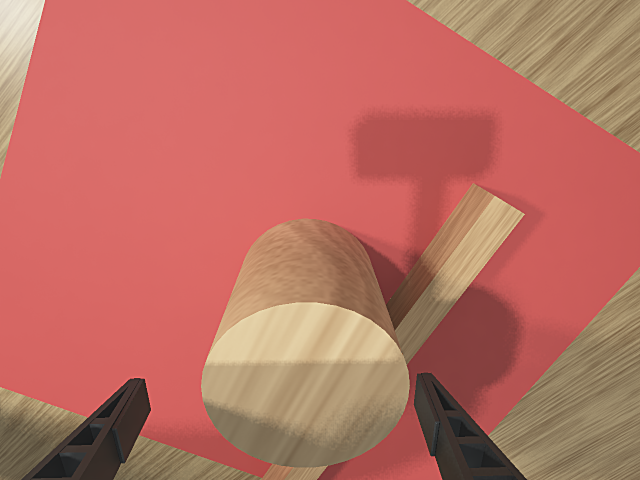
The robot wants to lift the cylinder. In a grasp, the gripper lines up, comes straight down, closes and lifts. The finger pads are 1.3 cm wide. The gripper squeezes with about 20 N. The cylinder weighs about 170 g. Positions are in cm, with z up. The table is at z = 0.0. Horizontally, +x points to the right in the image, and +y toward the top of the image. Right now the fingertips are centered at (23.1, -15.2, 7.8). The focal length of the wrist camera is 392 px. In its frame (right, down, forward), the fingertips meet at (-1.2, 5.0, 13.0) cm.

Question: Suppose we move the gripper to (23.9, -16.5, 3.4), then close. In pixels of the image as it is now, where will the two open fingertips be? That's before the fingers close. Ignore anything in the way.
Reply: (209, 344) and (405, 340)

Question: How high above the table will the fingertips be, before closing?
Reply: 3.4 cm

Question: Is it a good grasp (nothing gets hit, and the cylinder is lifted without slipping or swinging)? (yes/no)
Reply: yes

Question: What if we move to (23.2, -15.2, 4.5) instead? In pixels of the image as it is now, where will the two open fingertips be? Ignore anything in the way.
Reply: (181, 335) and (397, 331)

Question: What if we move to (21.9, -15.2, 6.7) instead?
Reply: (127, 370) and (373, 366)

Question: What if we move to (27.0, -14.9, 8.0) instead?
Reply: (265, 388) and (533, 382)

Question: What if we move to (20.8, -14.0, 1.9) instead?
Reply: (143, 278) and (335, 276)
